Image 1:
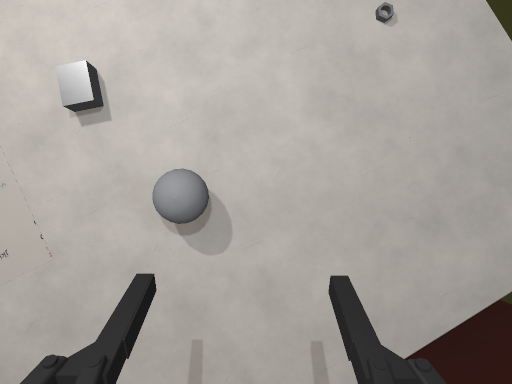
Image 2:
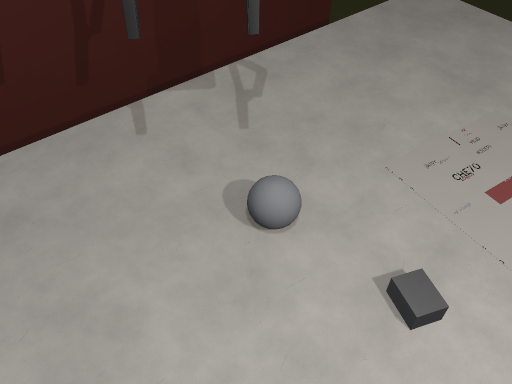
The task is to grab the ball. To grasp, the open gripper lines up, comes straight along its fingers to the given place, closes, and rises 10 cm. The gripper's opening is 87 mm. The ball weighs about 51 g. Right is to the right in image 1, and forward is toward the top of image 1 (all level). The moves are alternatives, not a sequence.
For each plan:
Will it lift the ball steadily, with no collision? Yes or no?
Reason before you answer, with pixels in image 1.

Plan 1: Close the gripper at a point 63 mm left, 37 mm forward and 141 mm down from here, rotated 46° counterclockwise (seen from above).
Open fingertips: (147, 236) and (213, 170)
Their height above the table: 45 mm
Way in: clear.
The fingers overlap it by 8 mm from their tips.
They meet a corner or a slope.
That's too steep for friction to hold.
Answer: No

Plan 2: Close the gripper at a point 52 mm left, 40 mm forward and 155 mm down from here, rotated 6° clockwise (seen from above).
Open fingertips: (151, 195) and (238, 206)
Their height above the table: 31 mm
Way in: clear.
The fingers overlap it by 23 mm from their tips.
Width at the pads: 52 mm
Once gripped, the pads press on it about 15° from head-on.
Weight: about 51 g
Center of mass: (181, 196)
The pads can hold that.
Answer: Yes

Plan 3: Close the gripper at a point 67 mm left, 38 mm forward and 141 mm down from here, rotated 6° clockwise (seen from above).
Open fingertips: (130, 197) and (222, 208)
Their height above the table: 45 mm
Way in: clear.
The fingers overlap it by 8 mm from their tips.
They meet a corner or a slope.
That's too steep for friction to hold.
Answer: No
